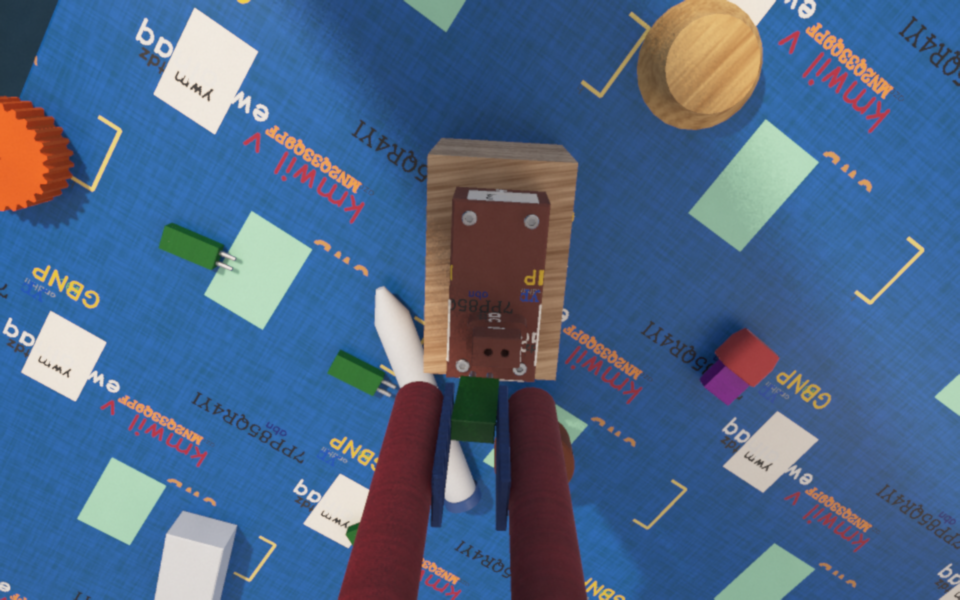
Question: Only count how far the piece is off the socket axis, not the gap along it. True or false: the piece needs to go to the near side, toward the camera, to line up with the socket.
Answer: True

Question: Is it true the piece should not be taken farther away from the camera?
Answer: Yes

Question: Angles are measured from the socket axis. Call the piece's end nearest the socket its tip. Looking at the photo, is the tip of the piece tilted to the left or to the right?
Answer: To the right.

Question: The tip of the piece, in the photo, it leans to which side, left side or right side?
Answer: right

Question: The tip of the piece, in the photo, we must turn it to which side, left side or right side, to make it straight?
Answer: left

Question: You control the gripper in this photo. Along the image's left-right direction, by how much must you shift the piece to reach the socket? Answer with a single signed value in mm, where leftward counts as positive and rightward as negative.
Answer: -4.3 mm

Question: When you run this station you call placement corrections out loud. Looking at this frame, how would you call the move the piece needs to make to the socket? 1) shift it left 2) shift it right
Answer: 2

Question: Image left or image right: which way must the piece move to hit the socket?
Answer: Image right
